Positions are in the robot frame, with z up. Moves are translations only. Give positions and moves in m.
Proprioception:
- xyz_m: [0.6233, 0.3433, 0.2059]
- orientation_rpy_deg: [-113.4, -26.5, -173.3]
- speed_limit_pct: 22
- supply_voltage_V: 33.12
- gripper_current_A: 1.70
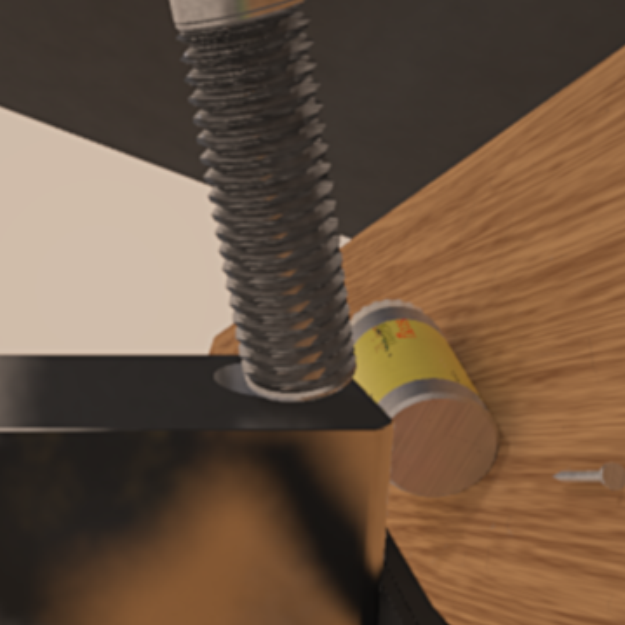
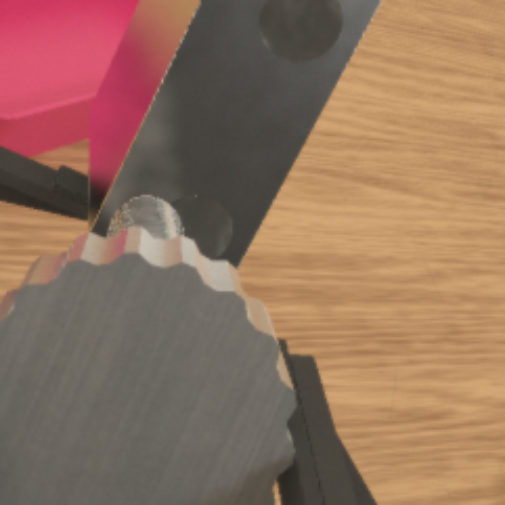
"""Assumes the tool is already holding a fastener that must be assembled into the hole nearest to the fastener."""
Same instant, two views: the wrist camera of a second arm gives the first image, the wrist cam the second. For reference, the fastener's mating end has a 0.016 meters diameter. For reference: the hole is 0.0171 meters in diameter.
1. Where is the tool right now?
[0.6233, 0.3433, 0.2059]

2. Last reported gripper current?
1.70 A

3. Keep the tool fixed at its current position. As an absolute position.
[0.6233, 0.3433, 0.2059]
